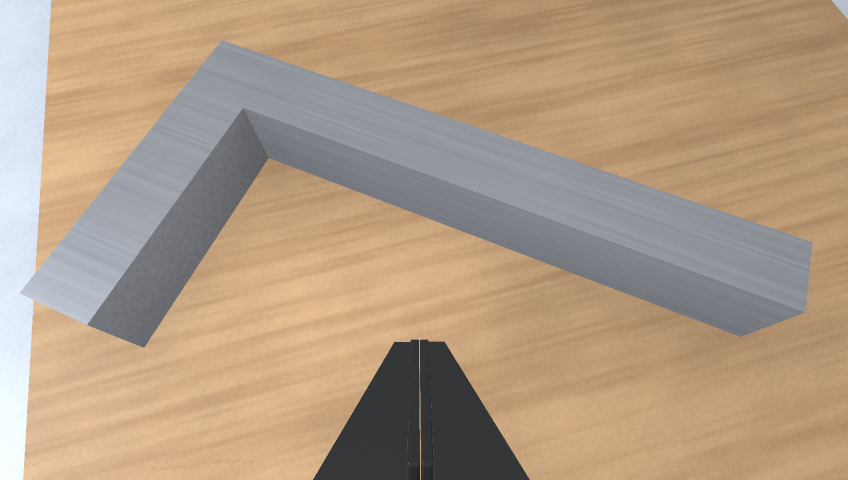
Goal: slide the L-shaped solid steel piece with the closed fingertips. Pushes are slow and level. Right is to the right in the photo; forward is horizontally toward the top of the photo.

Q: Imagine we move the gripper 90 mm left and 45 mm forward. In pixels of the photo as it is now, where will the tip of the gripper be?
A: [107, 202]

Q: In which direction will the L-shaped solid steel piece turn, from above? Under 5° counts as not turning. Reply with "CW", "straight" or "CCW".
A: CW

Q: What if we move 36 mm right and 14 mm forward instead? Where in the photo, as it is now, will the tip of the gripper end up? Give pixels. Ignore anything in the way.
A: [556, 306]

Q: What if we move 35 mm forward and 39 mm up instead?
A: [419, 155]
